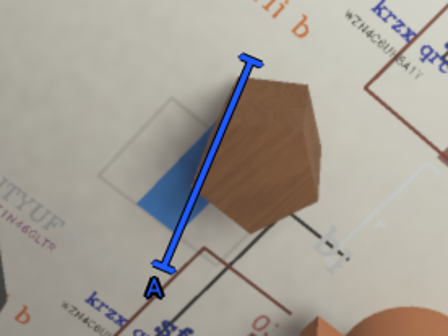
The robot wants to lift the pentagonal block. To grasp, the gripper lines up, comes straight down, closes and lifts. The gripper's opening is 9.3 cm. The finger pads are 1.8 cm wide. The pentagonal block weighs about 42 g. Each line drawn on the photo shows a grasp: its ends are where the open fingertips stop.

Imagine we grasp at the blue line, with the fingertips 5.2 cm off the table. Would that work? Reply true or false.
false
